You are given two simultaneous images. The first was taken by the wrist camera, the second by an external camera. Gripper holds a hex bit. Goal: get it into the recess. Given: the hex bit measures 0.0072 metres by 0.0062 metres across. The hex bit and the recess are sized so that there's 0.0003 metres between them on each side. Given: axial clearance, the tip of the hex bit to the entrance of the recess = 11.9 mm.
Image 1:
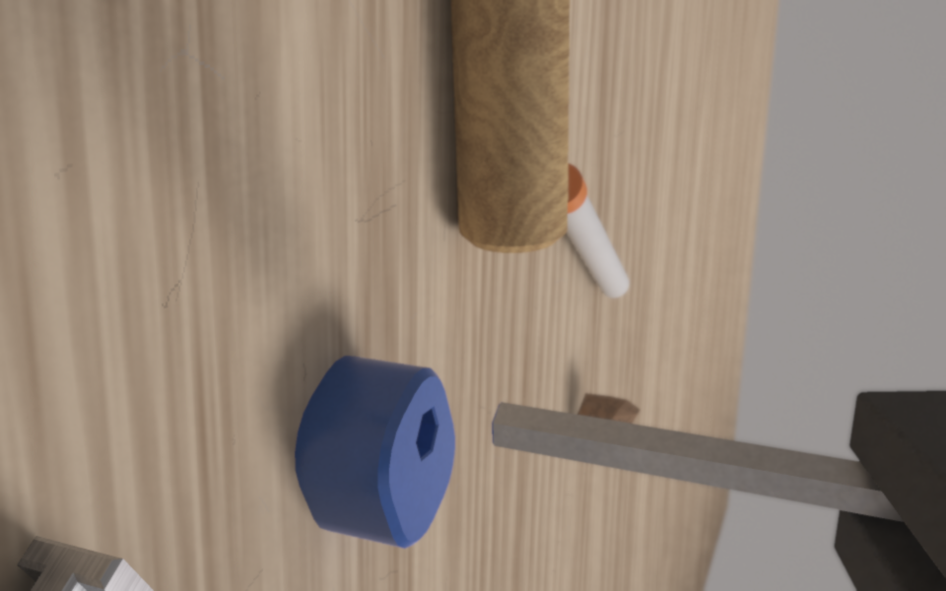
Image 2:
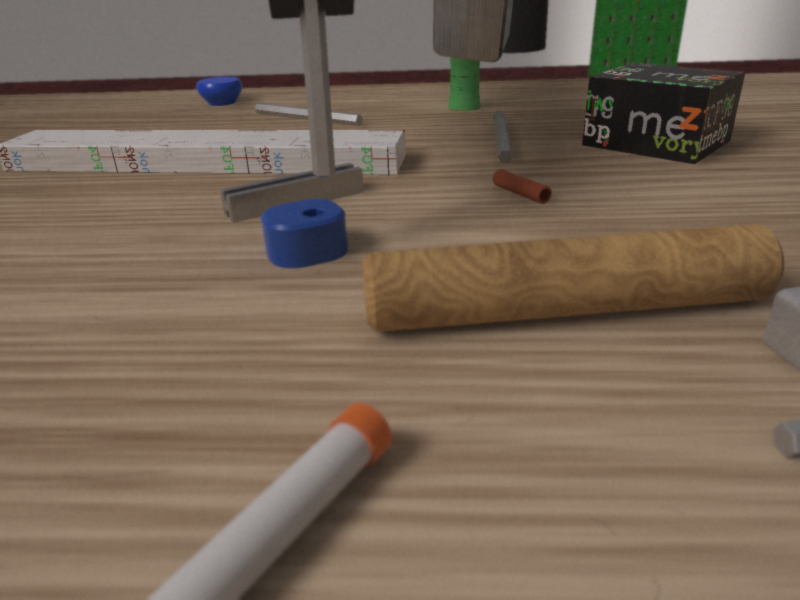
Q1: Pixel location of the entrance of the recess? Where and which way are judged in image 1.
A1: [427, 433]

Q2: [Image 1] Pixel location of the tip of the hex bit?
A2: [499, 423]

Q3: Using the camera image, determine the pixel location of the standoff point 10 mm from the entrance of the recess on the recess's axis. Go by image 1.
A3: [490, 444]

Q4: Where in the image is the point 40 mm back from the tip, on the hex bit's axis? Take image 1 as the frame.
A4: [795, 475]

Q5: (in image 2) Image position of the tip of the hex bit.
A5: [324, 174]

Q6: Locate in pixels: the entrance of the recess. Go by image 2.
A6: [313, 212]

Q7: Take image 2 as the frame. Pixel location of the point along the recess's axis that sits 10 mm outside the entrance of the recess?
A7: [310, 182]

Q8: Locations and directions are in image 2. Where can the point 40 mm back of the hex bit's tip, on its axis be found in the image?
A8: [313, 38]

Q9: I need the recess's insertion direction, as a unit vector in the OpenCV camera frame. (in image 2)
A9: [0.03, 0.87, 0.48]

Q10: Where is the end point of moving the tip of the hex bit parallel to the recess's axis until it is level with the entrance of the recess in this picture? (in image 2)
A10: [327, 209]

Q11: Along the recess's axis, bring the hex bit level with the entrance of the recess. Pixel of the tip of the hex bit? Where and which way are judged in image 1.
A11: [422, 410]

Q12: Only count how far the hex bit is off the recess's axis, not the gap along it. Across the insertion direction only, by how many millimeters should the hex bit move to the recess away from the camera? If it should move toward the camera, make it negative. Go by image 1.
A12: +3.6 mm

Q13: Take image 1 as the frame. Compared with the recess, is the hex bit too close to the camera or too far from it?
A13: Too close

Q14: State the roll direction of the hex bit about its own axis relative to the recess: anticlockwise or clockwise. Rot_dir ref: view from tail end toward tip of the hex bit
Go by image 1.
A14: Clockwise

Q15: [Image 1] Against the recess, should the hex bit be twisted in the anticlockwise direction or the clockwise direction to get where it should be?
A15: anticlockwise

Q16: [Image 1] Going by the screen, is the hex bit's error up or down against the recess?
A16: The error is up on the screen.

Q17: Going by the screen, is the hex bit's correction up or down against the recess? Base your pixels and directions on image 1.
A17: The correction is down on the screen.

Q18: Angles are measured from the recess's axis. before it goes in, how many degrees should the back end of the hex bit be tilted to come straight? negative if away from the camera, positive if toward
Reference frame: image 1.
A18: -2.1°

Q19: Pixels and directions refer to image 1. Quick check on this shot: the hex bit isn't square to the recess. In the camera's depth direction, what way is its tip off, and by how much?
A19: Away from the camera, 2.1°
